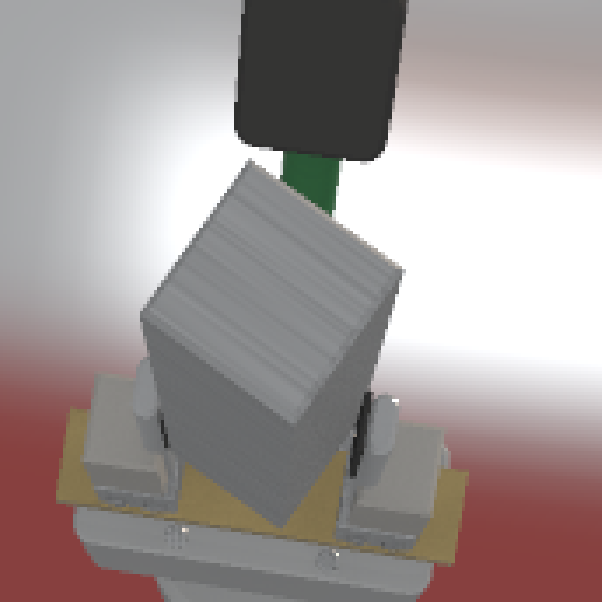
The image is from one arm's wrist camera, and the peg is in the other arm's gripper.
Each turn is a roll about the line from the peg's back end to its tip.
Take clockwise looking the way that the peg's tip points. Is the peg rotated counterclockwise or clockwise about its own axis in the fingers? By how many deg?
counterclockwise, 26°
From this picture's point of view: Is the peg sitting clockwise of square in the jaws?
yes
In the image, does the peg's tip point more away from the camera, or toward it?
toward
